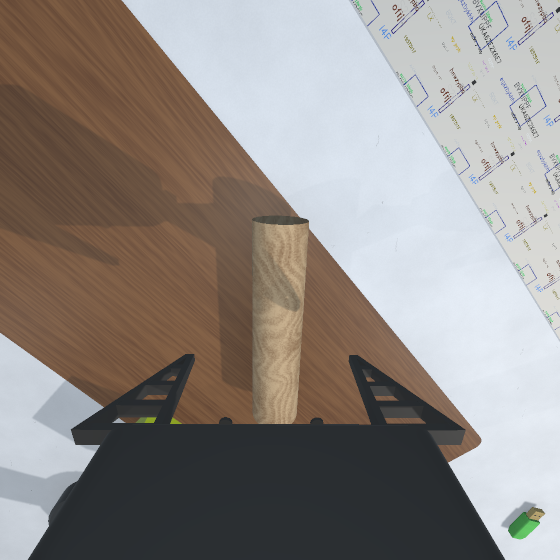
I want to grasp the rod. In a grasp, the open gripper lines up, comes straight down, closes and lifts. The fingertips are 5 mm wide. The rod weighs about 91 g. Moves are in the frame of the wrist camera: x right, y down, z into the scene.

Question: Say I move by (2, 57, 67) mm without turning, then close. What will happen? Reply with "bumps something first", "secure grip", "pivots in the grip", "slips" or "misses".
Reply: secure grip

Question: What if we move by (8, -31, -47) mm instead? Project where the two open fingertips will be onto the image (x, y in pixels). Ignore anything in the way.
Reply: (180, 311) and (394, 314)

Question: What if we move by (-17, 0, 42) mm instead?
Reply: (187, 341) and (311, 342)
